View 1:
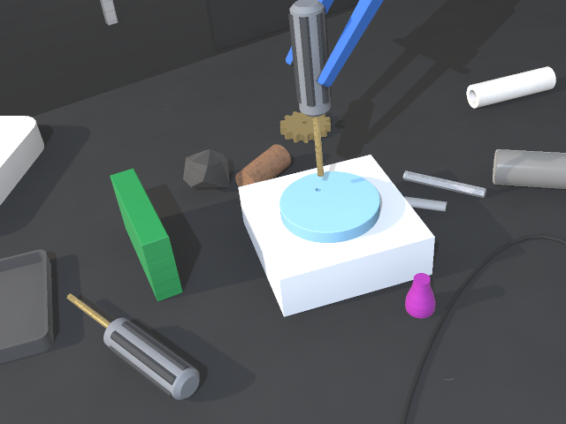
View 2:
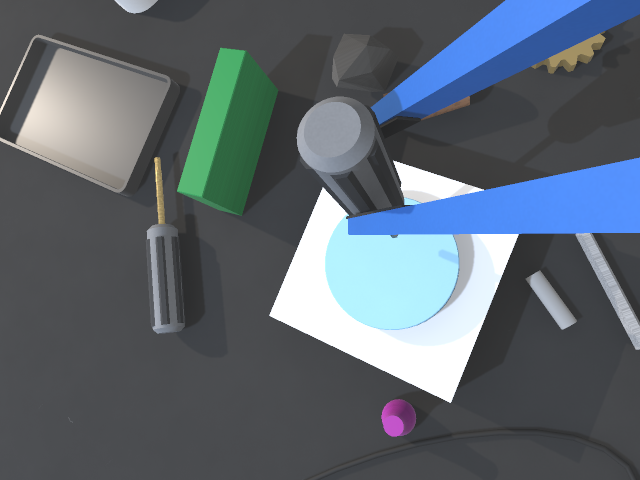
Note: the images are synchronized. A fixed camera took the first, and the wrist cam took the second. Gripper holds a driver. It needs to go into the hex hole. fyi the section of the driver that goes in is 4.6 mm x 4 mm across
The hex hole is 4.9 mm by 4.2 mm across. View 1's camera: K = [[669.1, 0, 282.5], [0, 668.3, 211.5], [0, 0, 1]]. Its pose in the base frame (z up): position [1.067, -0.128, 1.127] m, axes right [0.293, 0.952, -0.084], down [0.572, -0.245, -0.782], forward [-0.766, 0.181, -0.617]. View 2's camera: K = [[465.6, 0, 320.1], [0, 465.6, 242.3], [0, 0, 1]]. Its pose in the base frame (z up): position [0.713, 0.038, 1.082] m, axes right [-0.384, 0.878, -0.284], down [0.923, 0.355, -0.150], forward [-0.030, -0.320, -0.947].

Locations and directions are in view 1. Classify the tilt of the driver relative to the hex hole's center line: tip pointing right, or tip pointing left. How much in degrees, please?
1 degree right

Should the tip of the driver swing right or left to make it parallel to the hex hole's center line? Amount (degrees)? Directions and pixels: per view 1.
1 degree left

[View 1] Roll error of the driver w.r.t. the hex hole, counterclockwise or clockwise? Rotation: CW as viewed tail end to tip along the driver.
Counterclockwise

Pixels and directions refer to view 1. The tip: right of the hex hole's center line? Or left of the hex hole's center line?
Right

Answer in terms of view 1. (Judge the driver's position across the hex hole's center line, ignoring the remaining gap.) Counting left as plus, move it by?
2 mm

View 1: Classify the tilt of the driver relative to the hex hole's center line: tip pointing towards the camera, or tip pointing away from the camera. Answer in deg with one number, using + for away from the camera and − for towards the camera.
-2

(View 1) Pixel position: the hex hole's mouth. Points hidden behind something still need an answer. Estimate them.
(318, 189)

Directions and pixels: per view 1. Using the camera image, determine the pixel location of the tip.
(320, 175)

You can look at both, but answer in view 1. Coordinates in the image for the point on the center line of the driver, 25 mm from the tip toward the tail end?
(318, 146)

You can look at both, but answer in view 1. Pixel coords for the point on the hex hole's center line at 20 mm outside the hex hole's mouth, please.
(317, 167)

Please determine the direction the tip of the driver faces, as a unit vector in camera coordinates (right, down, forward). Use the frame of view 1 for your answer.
[0.10, 0.80, 0.59]

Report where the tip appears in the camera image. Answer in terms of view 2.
(395, 231)

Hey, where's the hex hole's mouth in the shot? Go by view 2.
(394, 234)

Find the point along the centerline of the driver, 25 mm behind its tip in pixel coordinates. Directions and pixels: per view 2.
(388, 220)

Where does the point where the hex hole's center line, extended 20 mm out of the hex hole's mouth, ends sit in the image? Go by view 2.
(389, 227)

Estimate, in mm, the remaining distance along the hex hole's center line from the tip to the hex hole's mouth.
12 mm

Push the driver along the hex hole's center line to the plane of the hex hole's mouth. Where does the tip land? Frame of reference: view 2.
(398, 235)

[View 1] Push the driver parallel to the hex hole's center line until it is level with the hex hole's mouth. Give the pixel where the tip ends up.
(321, 188)
